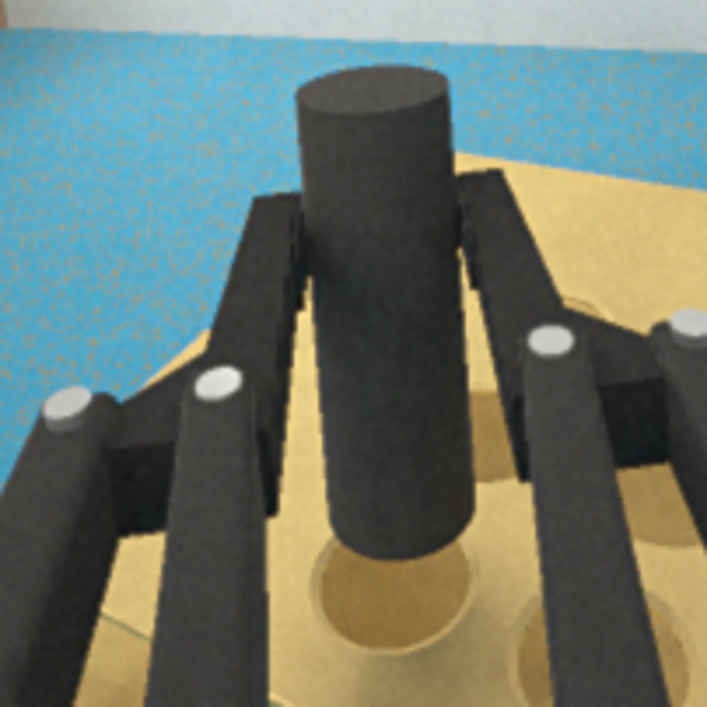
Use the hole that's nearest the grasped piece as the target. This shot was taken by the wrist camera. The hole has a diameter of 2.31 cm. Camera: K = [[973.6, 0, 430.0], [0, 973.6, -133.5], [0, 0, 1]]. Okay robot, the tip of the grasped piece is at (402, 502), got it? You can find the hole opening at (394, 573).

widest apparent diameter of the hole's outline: 154 px
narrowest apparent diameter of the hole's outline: 128 px
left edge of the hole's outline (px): (319, 587)
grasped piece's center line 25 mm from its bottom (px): (390, 344)
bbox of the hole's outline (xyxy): [319, 512, 469, 645]
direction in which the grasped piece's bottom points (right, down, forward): [0.07, 0.99, 0.08]
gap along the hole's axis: 12 mm
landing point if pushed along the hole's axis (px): (409, 571)
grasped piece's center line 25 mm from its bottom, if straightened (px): (387, 352)
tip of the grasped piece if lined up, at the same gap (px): (387, 504)
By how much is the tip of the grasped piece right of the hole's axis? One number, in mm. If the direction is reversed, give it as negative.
2
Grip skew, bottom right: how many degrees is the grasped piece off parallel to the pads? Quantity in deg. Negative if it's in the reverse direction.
-1
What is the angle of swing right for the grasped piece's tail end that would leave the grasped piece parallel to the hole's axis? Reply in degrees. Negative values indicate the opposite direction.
-2
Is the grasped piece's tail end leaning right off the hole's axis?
yes
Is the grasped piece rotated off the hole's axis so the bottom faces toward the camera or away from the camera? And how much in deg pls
4° toward
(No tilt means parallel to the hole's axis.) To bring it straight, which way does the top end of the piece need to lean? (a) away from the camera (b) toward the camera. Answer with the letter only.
b
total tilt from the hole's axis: 4°
